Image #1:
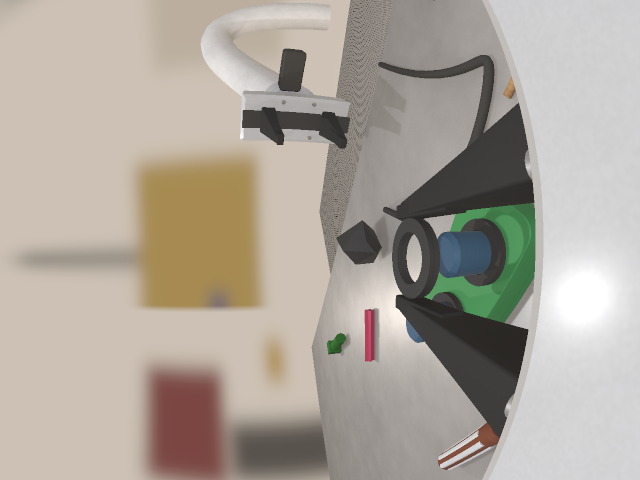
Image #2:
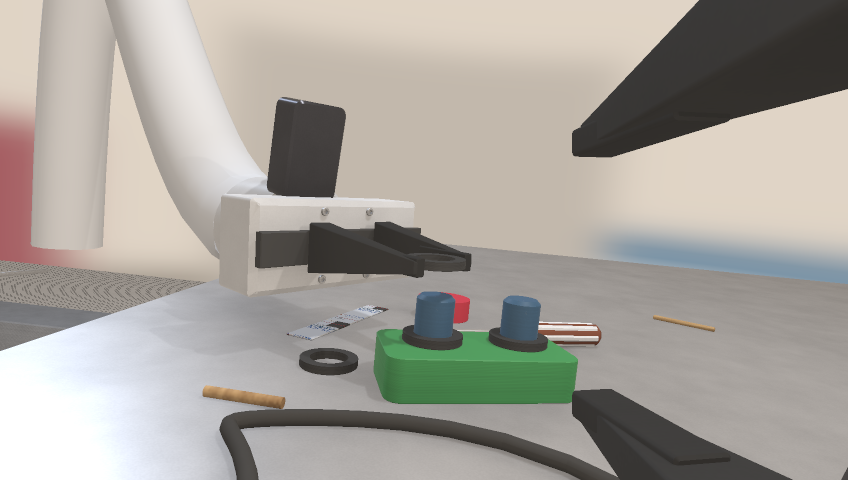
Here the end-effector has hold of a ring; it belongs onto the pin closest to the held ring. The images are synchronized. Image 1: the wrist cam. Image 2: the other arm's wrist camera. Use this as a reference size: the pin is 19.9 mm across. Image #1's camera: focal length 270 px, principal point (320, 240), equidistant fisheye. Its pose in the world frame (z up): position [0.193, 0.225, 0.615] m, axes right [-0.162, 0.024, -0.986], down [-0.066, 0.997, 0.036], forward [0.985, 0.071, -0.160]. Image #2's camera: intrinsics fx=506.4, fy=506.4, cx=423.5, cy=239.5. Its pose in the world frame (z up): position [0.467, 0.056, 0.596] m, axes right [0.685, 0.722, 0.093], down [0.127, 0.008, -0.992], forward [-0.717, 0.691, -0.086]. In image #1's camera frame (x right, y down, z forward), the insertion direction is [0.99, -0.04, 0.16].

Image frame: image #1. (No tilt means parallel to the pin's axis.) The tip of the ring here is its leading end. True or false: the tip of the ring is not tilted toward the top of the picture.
True

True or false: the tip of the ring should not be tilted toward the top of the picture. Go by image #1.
False

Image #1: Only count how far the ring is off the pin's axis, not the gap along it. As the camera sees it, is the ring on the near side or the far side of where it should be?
the near side

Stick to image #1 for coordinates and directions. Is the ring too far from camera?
No

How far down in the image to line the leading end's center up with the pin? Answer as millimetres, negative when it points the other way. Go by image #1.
0

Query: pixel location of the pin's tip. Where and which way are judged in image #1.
(442, 255)

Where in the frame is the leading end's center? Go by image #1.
(418, 258)

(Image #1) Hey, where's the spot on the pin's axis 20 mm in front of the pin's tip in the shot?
(402, 258)

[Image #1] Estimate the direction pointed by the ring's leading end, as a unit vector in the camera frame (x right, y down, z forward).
[0.99, 0.00, 0.16]

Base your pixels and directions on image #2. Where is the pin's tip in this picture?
(436, 294)

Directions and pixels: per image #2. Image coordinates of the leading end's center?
(435, 266)

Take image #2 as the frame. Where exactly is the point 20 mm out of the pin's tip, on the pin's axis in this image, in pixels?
(440, 255)

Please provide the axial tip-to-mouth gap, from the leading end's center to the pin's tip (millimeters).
14 mm

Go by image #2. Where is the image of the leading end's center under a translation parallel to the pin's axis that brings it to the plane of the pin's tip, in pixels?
(432, 293)

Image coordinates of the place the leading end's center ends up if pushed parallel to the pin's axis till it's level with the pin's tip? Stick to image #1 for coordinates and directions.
(446, 255)

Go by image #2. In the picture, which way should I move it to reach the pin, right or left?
right

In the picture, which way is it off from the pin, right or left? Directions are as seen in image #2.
left
